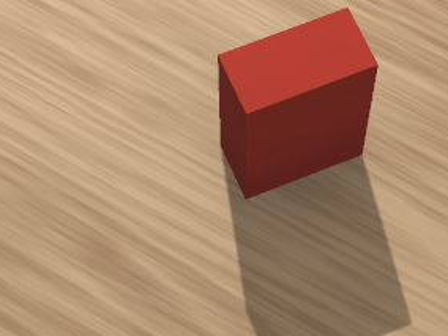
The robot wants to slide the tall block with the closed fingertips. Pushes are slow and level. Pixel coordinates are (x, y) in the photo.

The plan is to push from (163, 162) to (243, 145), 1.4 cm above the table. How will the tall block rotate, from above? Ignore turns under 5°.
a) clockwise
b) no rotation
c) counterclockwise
b
